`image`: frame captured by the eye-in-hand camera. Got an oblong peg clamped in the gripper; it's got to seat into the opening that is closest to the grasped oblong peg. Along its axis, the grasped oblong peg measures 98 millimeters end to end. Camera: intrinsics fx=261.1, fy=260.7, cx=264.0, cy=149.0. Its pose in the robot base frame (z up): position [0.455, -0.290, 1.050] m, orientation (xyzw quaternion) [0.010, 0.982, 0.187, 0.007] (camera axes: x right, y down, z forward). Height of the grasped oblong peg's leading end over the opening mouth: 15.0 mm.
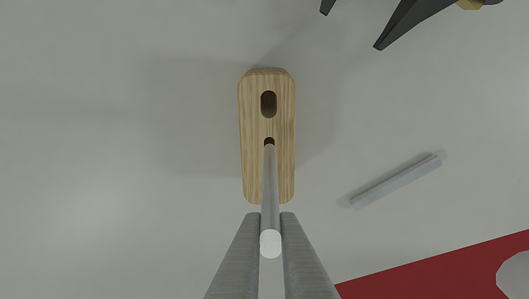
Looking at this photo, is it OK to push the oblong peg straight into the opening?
Yes. It's lined up and straight, so push it straight in.
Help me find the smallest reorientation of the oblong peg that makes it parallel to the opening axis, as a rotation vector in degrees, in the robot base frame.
[0, 0, 0]
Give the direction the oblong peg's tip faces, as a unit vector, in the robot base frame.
[0.00, 0.00, -1.00]
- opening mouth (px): [269, 145]
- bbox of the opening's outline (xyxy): [263, 137, 274, 154]
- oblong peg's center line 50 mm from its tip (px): [270, 185]
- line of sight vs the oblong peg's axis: 23°
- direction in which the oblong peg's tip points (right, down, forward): [0.01, -0.37, 0.93]
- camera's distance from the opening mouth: 21.3 cm
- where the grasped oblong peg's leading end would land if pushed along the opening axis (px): [269, 146]
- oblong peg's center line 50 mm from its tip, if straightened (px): [270, 185]
